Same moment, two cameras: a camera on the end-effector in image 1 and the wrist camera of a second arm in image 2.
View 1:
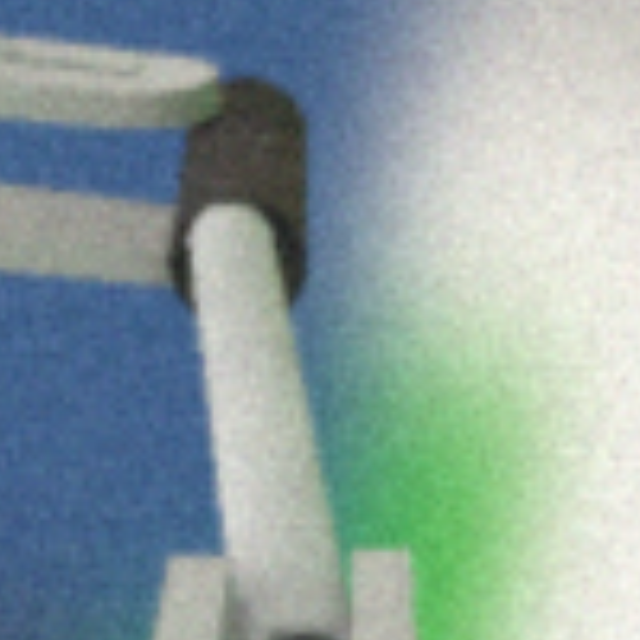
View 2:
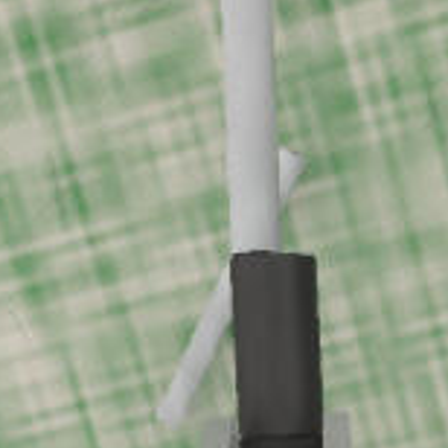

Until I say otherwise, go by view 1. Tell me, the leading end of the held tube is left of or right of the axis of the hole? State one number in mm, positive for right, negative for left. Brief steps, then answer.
Leading end at (231, 242), hole at (238, 264)
Gap along the axis ≈ 0.5 mm
Pushed straight in, it lands at (231, 240)
Its miss has a component of 8.6 px left
Scale that way ≈ 10.84 px/mm
Offset = 8.6 / 10.84 = 0.8 mm
Answer: -0.8

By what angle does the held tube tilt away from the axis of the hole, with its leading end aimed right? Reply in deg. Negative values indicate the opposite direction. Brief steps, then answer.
Leading end at (231, 242)
50 mm back along its center line: (266, 458)
If it were straight, that would be at (212, 457)
The difference has a component of 54.2 px right
At about 13.31 px/mm, that's 54.2 / 13.31 = 4.1 mm
Its tail end leans asin(4.1 / 50) = 5° that way, so its leading end points left
Answer: -5

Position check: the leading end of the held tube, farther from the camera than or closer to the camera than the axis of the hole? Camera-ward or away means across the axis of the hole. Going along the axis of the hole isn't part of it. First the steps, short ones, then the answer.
View 1: leading end at (231, 242), hole at (238, 264)
View 2: leading end at (257, 255), hole at (272, 258)
Let g be the gap along the axis, d the offset away from view 1's camera, and s the offset to the right in view 1
s ≈ -0.8 mm
In view 1 it looks -1.9 mm out along the axis: 0.33 g + 0.94 d = -1.9
In view 2 it looks 0.5 mm out along the axis: 0.99 g + 0.02 d - 0.1 s = 0.5
Solving: g = 0.5 mm, d = -2.2 mm
Answer: Closer
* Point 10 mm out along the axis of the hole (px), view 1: (235, 301)
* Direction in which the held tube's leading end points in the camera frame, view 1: [-0.20, -0.44, 0.87]
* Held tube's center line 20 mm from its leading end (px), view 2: (251, 123)
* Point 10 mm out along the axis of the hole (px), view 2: (269, 191)
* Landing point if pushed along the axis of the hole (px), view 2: (257, 258)
